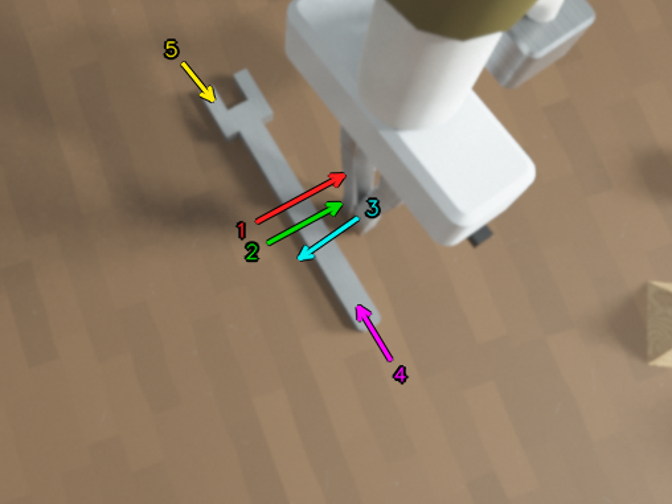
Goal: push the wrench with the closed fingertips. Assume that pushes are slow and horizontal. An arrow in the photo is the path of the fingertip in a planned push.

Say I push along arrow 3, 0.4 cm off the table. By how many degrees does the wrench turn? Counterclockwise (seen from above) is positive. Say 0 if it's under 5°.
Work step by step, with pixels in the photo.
The push goes from (356, 218) to (300, 257).
In the photo, it goes mostly left.
The center of mass is at (287, 190).
The push's line passes below the center of mass.
Pushing left, below the center of mass, turns it clockwise.
Answer: -19
